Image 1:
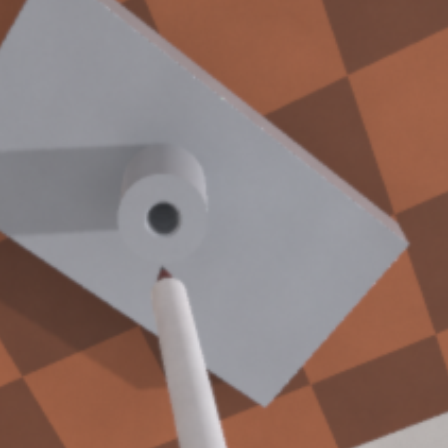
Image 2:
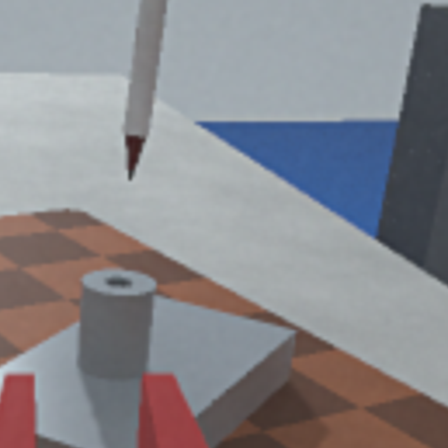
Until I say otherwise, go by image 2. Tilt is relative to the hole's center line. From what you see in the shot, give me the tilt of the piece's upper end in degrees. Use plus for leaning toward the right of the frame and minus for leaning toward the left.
3°
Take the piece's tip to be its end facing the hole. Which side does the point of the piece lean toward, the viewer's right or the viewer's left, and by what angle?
The viewer's left, 3°
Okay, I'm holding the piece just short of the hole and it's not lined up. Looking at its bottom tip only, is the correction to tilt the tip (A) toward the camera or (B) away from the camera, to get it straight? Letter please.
B
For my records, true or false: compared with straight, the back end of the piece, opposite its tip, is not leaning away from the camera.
False
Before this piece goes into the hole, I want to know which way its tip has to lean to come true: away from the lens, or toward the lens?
Away from the lens
